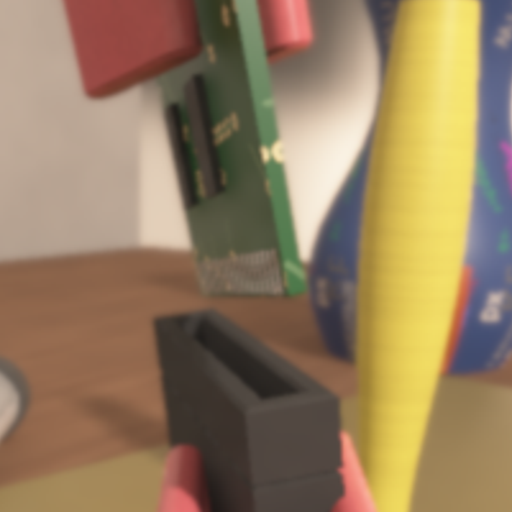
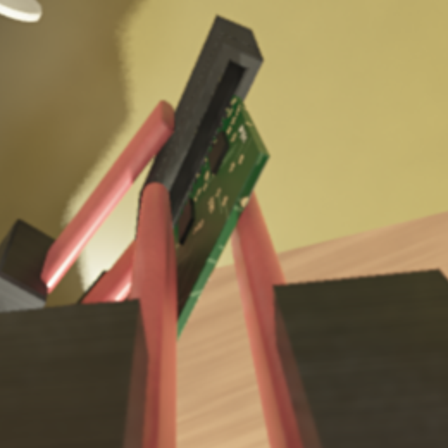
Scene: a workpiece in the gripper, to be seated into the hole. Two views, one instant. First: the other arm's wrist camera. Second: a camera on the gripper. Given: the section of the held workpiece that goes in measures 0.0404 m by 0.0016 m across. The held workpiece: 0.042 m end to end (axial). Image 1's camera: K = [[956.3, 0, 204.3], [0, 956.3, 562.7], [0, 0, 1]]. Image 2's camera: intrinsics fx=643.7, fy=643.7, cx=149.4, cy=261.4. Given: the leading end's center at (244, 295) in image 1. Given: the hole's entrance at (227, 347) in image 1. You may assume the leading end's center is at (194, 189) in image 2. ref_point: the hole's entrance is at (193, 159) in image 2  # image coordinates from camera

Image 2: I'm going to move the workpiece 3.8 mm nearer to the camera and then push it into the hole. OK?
Not yet. Tilt the workpiece's back end 9 degrees further from the camera, pivoting on its leading end. Then make that move, and guide it straight in.
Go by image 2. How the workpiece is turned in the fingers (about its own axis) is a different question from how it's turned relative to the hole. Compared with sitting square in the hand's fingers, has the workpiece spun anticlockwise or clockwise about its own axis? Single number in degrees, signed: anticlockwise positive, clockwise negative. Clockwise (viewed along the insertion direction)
-30
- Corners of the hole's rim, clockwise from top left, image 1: (173, 316), (201, 312), (304, 391), (264, 398)
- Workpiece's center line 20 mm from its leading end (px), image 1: (203, 86)
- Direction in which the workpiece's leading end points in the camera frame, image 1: [0.21, 0.93, 0.30]
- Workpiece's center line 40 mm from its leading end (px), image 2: (201, 274)
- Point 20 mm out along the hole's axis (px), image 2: (196, 206)
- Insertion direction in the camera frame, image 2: [0.03, -0.56, 0.83]
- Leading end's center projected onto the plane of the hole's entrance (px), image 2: (194, 176)
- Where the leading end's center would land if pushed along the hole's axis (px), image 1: (249, 351)
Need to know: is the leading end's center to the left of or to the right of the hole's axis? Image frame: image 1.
Right
